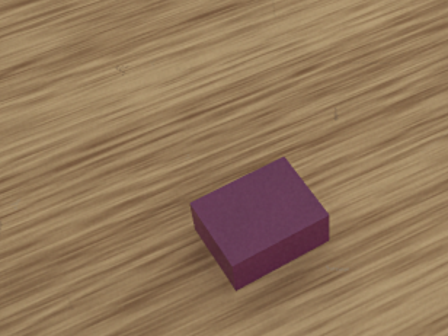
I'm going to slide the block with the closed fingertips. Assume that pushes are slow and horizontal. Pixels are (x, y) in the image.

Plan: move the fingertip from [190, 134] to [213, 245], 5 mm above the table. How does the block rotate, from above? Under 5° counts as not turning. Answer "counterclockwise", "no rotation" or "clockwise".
counterclockwise

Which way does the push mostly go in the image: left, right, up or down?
down
